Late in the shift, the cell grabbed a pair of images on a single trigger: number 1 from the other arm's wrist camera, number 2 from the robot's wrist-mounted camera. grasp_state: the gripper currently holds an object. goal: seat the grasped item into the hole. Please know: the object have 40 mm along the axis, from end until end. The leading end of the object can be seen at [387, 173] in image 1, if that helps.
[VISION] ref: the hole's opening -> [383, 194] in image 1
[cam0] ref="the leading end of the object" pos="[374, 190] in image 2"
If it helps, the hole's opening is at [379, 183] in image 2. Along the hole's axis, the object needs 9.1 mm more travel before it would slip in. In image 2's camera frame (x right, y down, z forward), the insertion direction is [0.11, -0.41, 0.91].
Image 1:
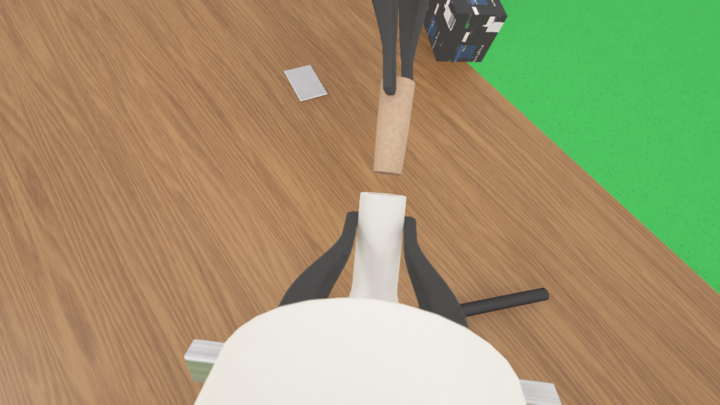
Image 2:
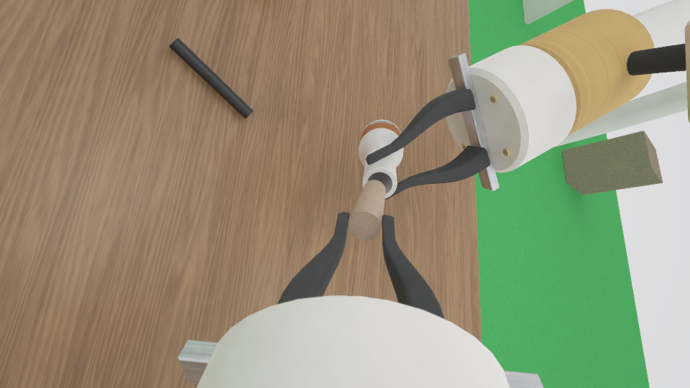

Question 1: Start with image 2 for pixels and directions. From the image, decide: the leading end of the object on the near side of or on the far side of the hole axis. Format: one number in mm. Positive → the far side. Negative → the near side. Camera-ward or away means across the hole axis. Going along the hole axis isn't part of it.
0.2
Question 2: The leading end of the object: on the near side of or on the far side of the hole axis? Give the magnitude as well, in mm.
far side, 0.2 mm
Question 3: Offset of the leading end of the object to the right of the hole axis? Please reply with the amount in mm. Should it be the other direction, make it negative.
-2.8
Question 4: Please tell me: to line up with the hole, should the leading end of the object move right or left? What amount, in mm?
right, 2.8 mm
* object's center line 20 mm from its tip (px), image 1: [392, 127]
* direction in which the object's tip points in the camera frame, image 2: [0.19, -0.41, 0.89]
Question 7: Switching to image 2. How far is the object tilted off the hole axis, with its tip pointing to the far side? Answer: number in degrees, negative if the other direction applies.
-1
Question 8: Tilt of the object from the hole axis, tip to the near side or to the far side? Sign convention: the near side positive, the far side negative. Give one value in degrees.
1
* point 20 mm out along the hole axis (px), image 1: [387, 147]
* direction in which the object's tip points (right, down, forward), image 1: [-0.12, 0.99, 0.00]
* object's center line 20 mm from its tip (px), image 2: [369, 206]
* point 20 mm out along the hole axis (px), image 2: [379, 198]
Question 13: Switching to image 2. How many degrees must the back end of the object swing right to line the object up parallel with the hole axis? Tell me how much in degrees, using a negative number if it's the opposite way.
5
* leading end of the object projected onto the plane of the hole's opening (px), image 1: [385, 194]
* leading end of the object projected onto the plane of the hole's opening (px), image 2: [374, 184]
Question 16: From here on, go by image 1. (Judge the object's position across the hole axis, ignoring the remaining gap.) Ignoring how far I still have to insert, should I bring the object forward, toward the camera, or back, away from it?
I should bring it forward.
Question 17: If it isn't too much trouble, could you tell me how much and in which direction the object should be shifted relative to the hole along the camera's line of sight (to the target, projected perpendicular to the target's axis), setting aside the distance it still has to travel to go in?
2.6 mm toward the camera
